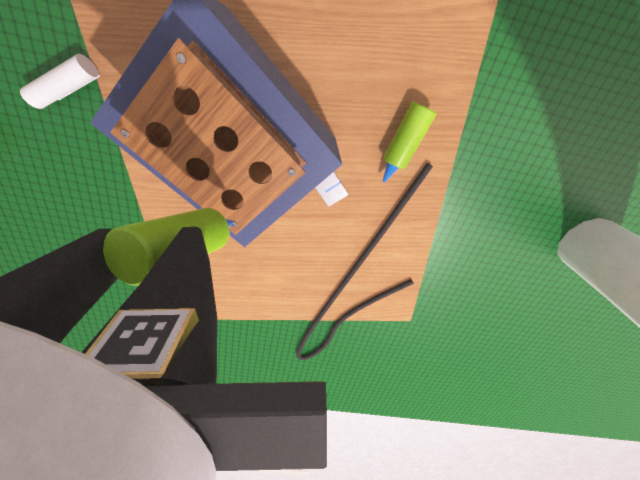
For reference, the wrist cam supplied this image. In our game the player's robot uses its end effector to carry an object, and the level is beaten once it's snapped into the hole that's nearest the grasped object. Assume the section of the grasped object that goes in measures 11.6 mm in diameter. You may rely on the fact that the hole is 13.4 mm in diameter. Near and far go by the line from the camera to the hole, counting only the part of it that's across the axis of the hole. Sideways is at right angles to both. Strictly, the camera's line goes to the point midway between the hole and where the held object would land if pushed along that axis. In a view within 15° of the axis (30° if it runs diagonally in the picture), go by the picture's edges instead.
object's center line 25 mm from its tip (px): (201,232)

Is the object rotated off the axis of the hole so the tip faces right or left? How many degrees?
right, 23 deg

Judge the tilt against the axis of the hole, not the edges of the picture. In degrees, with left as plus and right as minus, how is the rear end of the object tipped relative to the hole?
+23°
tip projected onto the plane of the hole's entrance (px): (239,206)
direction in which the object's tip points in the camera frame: [0.26, -0.24, 0.93]
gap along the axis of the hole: 20 mm
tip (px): (231,222)

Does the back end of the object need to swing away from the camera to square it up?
Yes
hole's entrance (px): (232,199)
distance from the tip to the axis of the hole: 6 mm
